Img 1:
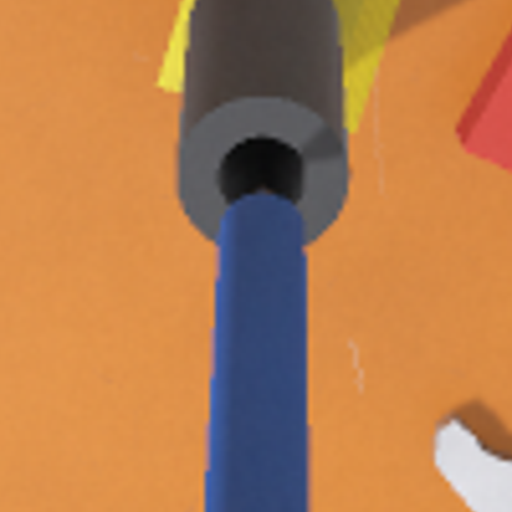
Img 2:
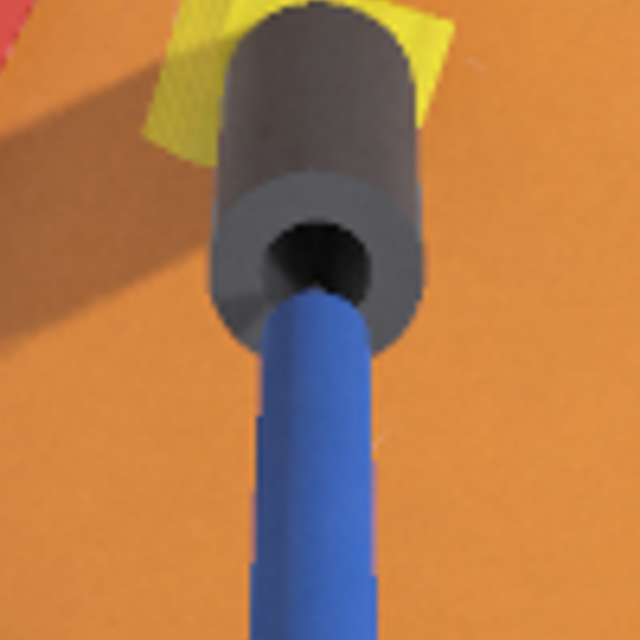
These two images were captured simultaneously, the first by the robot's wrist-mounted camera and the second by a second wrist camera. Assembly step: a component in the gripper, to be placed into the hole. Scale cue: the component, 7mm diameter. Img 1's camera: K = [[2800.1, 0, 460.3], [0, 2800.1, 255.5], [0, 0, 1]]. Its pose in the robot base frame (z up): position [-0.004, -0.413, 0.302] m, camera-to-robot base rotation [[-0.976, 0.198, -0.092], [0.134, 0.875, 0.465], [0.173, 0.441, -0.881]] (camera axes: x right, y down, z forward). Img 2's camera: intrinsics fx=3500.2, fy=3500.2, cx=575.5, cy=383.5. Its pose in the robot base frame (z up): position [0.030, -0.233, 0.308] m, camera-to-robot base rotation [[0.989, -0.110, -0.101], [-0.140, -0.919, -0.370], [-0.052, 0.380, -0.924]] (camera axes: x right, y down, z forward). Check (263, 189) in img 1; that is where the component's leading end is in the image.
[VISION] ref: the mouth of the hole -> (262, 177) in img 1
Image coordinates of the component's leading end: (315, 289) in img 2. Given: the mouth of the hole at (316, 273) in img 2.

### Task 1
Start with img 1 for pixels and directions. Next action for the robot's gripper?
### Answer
It's lined up and straight, so guide it straight in.
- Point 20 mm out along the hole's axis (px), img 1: (261, 276)
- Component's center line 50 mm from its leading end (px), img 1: (257, 481)
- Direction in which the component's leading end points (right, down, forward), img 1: [-0.06, -0.42, 0.91]
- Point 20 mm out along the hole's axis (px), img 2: (314, 395)
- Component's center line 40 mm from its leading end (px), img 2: (313, 560)
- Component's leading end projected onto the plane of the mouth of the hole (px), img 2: (315, 273)
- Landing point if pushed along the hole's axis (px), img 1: (263, 177)
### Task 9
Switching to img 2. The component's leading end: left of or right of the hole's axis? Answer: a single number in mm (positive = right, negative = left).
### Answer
0
